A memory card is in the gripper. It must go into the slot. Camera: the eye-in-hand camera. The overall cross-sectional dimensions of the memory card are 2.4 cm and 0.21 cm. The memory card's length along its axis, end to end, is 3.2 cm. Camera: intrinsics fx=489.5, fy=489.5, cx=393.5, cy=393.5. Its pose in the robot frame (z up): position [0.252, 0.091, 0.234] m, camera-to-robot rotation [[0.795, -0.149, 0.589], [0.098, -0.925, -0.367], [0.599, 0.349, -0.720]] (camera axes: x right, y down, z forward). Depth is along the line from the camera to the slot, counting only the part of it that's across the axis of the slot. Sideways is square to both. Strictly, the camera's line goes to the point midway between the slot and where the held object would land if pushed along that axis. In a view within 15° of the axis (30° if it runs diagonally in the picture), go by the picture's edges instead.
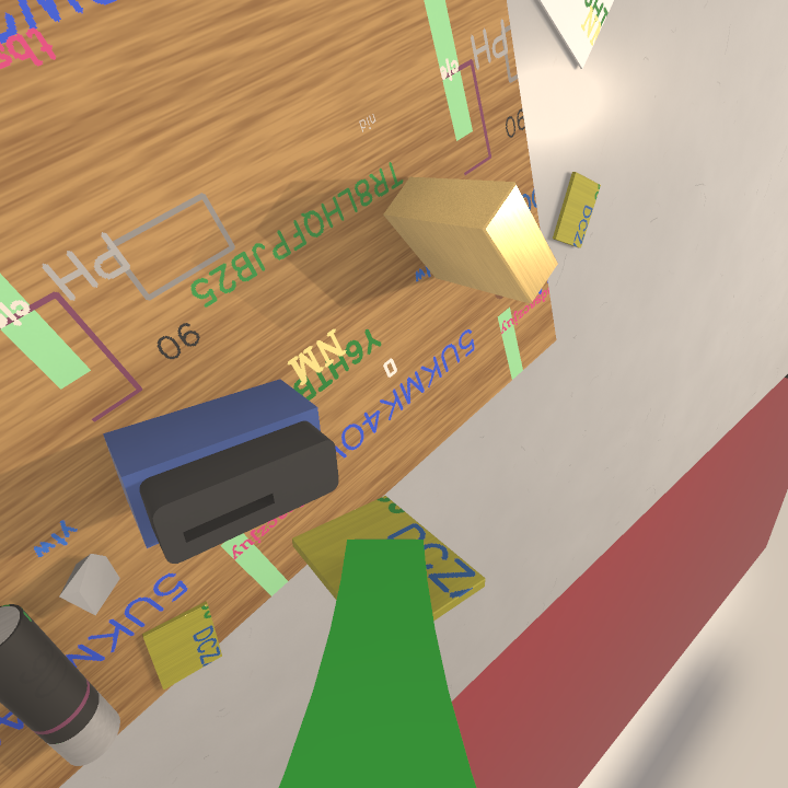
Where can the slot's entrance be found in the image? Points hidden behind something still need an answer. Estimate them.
(231, 516)

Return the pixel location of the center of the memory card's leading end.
(341, 518)

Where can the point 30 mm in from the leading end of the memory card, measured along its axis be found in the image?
(430, 607)

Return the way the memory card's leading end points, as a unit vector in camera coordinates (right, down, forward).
[-0.60, -0.34, 0.72]

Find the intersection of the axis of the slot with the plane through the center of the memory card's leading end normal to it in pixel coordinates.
(293, 608)

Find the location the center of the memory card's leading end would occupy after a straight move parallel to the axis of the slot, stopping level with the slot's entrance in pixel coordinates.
(269, 445)

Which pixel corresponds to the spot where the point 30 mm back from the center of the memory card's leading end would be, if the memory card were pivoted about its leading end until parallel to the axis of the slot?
(429, 609)

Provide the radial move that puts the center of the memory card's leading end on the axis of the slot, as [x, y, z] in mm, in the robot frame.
[-11.1, -20.0, 0.0]

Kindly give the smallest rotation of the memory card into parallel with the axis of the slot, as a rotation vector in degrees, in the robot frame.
[1, 0, 0]

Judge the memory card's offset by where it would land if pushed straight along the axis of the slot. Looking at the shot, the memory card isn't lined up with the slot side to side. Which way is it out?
Right

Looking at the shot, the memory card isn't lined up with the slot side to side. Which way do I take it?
Left

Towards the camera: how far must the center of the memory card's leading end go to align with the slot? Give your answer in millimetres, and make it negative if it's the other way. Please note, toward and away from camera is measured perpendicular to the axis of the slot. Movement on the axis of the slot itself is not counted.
-12

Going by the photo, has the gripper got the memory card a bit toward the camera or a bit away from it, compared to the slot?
A bit toward the camera, 12 mm.

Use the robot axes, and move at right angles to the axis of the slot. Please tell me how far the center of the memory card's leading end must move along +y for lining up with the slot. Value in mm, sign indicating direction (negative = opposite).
-20

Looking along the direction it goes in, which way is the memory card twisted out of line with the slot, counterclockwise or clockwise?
It's twisted 3° clockwise out of line.

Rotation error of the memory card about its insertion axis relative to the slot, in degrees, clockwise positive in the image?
+3

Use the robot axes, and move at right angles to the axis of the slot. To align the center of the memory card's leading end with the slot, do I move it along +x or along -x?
-x

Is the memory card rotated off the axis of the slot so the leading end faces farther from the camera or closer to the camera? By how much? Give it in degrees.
0 degrees

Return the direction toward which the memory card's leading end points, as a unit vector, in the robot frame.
[0.00, -0.01, -1.00]
